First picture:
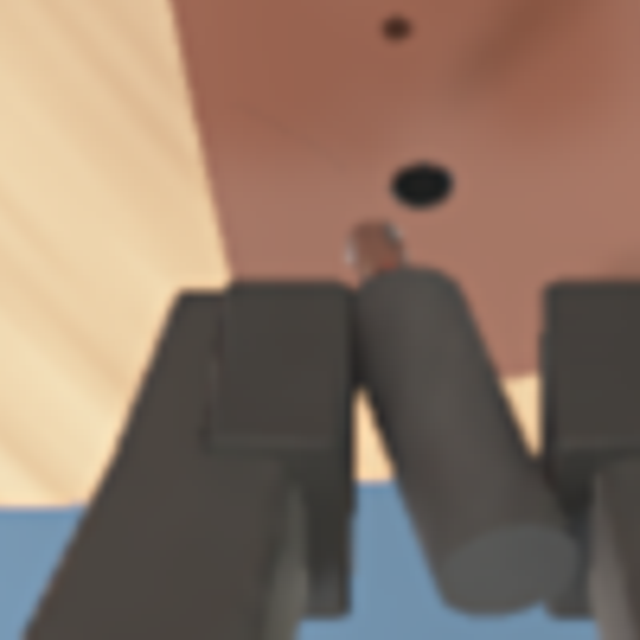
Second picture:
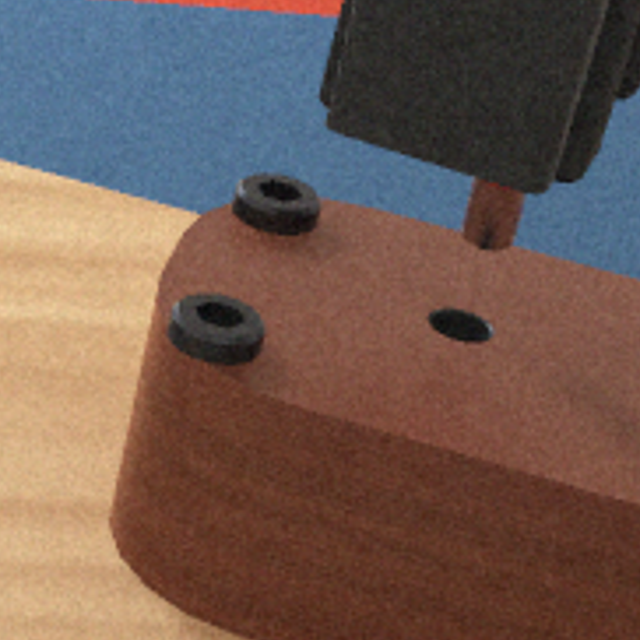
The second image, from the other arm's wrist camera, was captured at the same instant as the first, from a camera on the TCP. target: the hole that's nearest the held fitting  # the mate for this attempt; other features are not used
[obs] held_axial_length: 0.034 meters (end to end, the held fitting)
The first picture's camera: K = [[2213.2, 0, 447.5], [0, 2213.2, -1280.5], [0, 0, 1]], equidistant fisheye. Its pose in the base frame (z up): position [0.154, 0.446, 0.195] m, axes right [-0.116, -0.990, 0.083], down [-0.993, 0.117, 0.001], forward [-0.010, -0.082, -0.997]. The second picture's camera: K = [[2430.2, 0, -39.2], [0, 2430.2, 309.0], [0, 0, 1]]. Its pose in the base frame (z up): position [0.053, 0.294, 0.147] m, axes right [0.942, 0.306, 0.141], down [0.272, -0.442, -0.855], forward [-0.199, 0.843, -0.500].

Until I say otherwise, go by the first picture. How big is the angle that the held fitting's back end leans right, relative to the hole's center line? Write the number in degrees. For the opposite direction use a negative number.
9.8

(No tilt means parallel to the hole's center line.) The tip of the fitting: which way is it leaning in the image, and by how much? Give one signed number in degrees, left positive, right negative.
9.8°

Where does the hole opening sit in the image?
(422, 186)

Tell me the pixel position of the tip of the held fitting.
(371, 239)

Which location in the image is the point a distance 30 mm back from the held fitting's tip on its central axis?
(491, 532)

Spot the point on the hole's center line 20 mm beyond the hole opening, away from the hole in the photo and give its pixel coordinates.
(446, 367)

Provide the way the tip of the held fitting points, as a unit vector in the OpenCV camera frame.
[-0.25, 0.00, 0.97]

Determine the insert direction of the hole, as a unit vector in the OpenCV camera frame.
[-0.08, 0.00, 1.00]

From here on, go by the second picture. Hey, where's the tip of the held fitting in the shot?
(487, 235)

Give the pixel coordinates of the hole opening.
(460, 325)

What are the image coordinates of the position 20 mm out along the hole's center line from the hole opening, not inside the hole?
(534, 69)

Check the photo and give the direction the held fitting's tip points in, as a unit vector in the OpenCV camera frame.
[-0.07, 0.77, 0.63]

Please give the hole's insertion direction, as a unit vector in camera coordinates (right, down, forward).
[-0.14, 0.85, 0.50]

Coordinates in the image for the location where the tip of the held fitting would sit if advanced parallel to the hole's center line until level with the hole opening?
(468, 301)

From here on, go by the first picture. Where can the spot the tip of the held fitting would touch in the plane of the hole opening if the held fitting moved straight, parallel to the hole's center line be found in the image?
(367, 192)

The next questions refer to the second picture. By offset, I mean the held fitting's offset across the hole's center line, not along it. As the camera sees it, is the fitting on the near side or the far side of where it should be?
the far side

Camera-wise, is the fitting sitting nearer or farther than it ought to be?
farther
